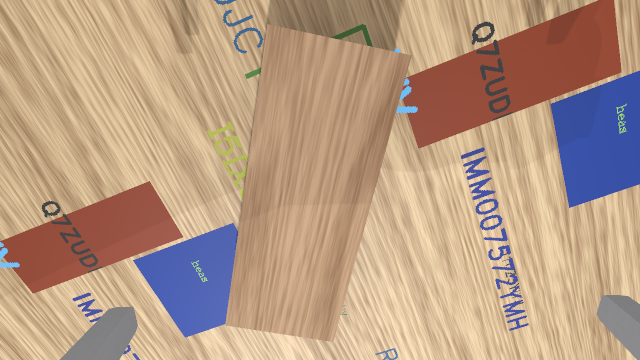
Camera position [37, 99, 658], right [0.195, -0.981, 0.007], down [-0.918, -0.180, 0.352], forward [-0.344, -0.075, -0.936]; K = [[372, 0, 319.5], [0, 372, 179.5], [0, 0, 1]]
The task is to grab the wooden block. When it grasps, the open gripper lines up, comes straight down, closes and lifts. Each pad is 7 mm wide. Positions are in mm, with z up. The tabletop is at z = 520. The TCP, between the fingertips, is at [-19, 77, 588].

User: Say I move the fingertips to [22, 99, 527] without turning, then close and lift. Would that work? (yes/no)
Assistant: yes
